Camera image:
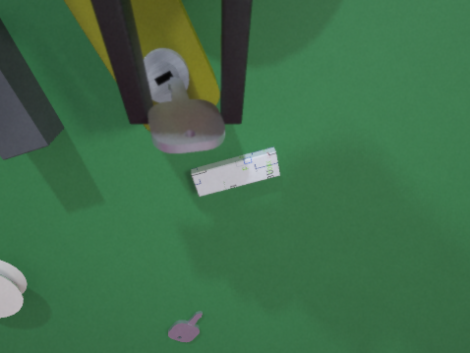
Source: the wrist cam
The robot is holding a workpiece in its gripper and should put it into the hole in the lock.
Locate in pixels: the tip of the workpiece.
(173, 80)
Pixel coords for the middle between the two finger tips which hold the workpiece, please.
(186, 115)
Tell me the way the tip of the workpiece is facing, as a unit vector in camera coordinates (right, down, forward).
[-0.24, -0.76, 0.61]
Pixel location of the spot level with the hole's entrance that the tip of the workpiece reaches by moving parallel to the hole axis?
(173, 79)
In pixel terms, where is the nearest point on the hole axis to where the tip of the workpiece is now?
(163, 79)
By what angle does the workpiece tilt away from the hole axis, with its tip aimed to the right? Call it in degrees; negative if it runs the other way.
-10
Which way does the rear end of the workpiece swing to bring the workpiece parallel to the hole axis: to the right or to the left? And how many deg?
left, 10°
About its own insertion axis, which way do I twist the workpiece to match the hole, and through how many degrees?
Counterclockwise, through 26 degrees.
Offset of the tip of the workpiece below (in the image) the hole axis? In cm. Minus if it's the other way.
0.04
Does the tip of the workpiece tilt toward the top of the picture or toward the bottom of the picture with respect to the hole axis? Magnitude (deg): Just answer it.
up, 16°
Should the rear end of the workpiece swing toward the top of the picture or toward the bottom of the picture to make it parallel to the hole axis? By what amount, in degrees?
up, 16°
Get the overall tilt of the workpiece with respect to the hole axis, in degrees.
19°
